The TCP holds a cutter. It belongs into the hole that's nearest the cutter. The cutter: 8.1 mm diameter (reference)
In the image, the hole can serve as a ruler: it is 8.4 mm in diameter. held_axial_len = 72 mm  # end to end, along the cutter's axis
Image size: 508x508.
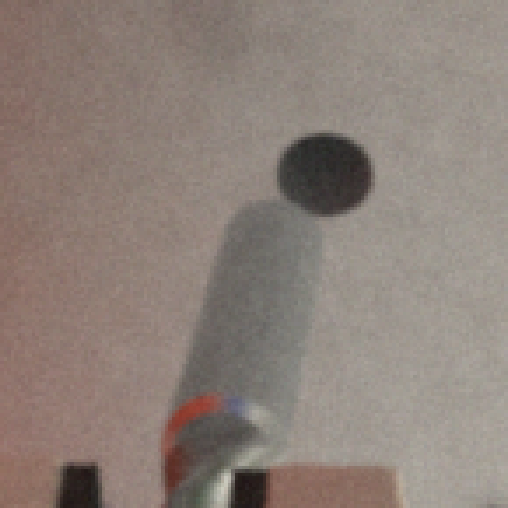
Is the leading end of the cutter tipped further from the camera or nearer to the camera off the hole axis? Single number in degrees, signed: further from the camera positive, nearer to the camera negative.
+7
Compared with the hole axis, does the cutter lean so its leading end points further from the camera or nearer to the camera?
Further
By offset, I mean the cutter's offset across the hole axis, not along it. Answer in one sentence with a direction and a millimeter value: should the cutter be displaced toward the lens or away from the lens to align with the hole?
It should be displaced 3 mm away from the lens.
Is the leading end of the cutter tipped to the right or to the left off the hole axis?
Right
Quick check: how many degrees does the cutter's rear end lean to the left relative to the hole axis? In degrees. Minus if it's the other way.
+3
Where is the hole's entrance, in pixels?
(325, 175)
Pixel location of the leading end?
(274, 242)
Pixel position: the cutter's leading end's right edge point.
(315, 246)
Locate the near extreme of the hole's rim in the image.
(328, 133)
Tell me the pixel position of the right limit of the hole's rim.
(373, 179)
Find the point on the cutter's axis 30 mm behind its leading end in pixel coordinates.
(226, 438)
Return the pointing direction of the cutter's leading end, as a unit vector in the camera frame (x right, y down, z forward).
[0.09, -0.36, 0.93]
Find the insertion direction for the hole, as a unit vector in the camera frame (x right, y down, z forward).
[0.04, -0.48, 0.88]
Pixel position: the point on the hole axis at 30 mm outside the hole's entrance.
(312, 385)
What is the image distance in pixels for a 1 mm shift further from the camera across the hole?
10.1
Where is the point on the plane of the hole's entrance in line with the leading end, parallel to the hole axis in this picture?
(284, 137)
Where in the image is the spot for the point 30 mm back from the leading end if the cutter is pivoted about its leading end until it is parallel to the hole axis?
(250, 489)
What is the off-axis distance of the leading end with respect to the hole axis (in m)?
0.005 m
